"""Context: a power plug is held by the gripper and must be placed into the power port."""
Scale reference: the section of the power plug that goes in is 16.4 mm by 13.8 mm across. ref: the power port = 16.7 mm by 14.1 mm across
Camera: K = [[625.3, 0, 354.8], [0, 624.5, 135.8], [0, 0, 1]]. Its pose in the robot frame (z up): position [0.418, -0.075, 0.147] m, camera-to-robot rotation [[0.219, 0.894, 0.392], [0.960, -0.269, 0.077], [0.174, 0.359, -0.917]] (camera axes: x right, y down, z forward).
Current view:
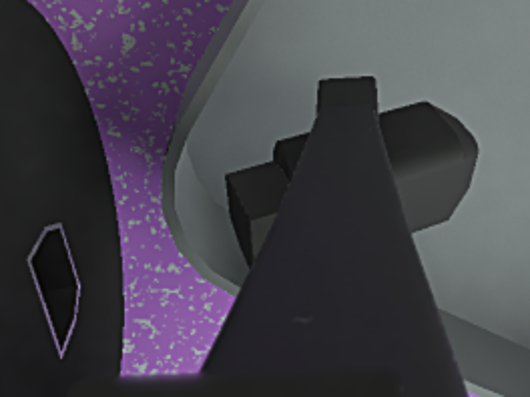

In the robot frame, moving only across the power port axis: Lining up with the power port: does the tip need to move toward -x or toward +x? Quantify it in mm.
+x, 1 mm

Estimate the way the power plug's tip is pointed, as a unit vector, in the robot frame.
[-0.11, -0.96, 0.26]

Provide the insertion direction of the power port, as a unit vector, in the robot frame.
[-0.13, -0.99, 0.00]

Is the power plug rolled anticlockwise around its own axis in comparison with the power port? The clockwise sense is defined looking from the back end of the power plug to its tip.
yes

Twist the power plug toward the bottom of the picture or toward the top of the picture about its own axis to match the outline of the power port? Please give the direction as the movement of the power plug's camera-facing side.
up

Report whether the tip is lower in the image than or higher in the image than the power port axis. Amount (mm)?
higher, 4 mm

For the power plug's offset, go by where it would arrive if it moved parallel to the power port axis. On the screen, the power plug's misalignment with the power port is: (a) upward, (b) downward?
(a) upward

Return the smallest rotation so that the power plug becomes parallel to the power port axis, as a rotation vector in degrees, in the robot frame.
[15, -2, -1]

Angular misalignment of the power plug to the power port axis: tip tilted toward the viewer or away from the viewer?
toward

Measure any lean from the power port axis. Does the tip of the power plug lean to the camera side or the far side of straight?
It leans to the camera side, by 13°.

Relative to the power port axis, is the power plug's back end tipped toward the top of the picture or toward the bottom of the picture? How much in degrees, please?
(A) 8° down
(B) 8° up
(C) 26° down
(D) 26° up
B

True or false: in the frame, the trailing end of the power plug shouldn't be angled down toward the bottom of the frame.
False

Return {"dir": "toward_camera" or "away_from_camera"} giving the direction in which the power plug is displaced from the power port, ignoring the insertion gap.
{"dir": "away_from_camera"}

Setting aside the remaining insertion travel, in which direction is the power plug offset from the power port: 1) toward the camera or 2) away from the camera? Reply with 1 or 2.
2
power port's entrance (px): (58, 281)
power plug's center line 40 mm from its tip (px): (434, 162)
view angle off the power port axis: 71°
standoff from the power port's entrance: 29 mm
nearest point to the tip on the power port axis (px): (240, 250)
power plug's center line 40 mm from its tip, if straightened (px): (458, 187)
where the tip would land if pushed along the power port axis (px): (67, 251)
